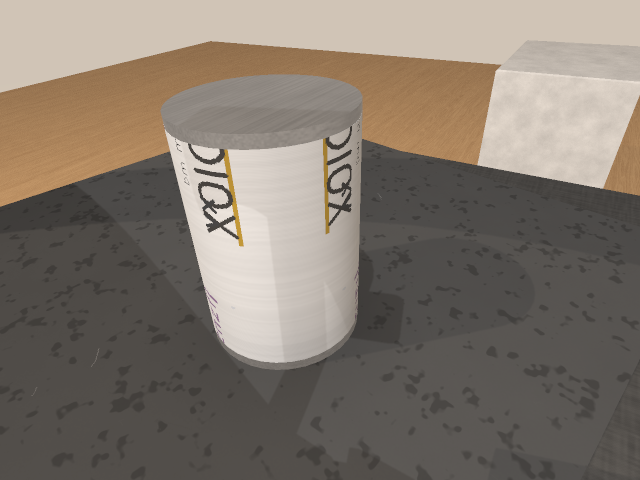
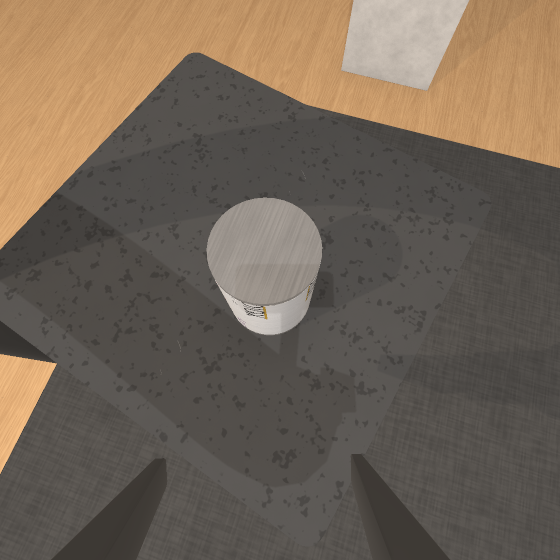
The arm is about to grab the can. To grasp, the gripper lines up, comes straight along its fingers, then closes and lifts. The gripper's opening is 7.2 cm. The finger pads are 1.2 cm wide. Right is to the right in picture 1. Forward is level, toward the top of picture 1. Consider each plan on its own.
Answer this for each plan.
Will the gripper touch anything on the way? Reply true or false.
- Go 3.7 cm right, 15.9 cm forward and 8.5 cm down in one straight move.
true
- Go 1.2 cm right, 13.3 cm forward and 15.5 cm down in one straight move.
true
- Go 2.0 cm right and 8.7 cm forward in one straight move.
false
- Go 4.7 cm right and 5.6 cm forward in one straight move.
false
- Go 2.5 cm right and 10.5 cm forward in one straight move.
false
